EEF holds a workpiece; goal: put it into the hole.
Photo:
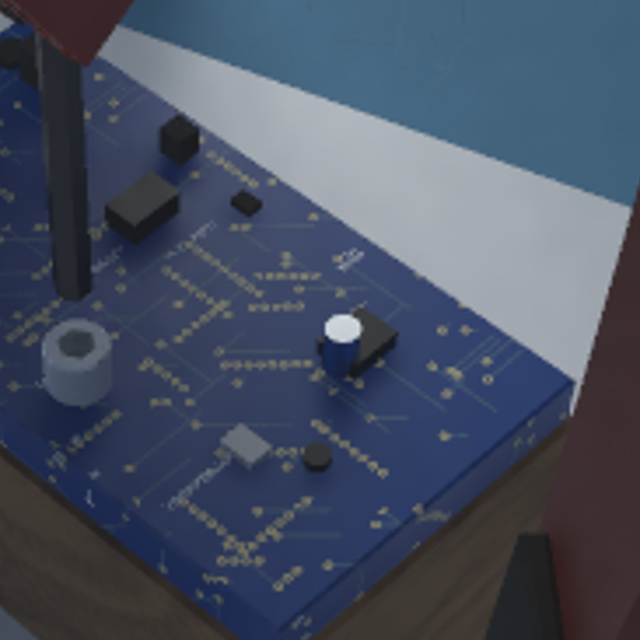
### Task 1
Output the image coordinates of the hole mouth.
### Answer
[76, 343]
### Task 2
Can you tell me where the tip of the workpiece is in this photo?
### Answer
[73, 289]
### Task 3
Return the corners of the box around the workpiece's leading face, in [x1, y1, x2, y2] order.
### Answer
[54, 275, 92, 303]
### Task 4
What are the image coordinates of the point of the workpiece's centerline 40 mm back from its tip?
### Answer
[59, 66]
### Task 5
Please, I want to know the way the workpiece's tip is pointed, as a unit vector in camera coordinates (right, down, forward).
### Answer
[0.06, 0.50, 0.87]
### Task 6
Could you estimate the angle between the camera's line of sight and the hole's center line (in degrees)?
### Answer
42°
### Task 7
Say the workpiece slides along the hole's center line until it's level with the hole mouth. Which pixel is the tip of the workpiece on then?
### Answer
[77, 343]
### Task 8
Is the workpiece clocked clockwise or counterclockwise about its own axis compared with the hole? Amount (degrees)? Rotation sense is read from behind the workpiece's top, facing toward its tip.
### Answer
Hard to tell from this view: somewhere between 22° clockwise and 6° counterclockwise. I'd look again from closer, or from another side.
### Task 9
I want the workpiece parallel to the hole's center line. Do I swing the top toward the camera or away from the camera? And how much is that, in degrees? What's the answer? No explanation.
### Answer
Away, 1°
